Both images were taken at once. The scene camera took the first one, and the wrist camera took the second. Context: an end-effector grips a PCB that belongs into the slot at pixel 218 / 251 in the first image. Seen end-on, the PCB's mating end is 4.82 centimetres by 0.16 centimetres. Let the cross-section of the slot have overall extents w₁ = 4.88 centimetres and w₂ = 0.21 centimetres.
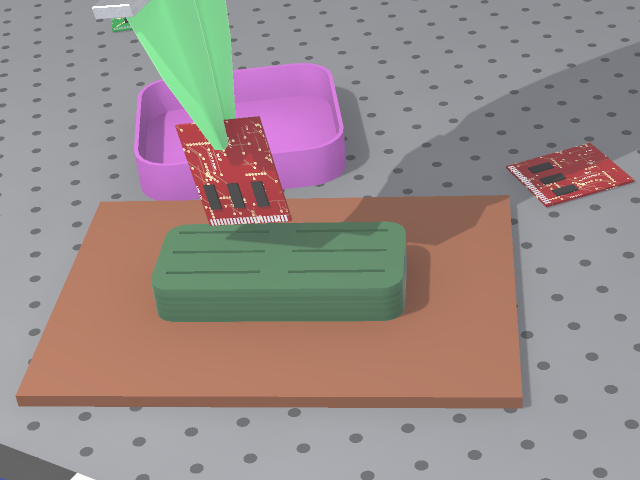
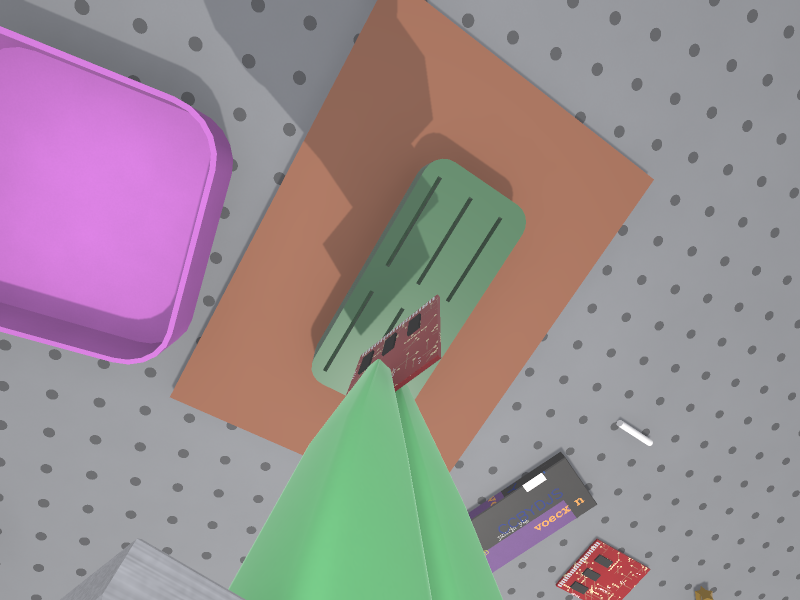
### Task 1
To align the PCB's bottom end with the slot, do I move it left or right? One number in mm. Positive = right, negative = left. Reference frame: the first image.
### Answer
-18.4
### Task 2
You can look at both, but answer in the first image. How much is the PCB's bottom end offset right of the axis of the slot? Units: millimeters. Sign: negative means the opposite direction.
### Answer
18.4
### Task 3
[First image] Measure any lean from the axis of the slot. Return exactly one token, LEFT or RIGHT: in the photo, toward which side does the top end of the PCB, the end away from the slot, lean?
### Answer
LEFT
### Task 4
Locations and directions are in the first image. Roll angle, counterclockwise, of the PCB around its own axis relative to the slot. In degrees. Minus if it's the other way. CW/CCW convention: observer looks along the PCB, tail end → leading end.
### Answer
-16.4
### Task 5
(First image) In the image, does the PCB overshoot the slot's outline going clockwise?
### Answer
Yes.
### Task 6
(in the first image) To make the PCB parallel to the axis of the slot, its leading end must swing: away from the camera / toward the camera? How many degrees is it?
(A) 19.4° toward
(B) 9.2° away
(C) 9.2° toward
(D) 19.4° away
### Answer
B
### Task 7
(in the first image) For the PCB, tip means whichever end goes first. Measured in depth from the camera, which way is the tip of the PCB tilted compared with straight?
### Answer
Toward the camera
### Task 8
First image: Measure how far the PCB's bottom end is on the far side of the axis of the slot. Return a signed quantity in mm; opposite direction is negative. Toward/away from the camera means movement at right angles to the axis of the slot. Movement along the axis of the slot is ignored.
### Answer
-3.1
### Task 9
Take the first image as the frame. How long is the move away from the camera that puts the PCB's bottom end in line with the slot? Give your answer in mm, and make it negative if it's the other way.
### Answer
3.1
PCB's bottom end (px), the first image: (250, 223)
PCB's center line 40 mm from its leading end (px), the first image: (227, 153)
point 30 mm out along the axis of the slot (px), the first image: (211, 203)
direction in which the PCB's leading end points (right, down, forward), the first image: [0.26, 0.86, 0.43]
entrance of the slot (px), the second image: (378, 348)
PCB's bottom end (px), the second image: (398, 326)
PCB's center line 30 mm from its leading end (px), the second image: (392, 357)
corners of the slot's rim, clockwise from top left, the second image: (401, 307), (404, 309), (356, 387), (353, 385)
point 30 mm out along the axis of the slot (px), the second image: (383, 371)
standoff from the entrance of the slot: 16.9 mm
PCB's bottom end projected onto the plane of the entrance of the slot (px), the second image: (394, 316)
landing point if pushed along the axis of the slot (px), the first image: (254, 250)
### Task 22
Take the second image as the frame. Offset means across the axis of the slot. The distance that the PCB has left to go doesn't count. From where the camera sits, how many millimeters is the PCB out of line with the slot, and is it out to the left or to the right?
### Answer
12.4 mm, to the right
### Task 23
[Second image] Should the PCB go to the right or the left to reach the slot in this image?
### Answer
The left
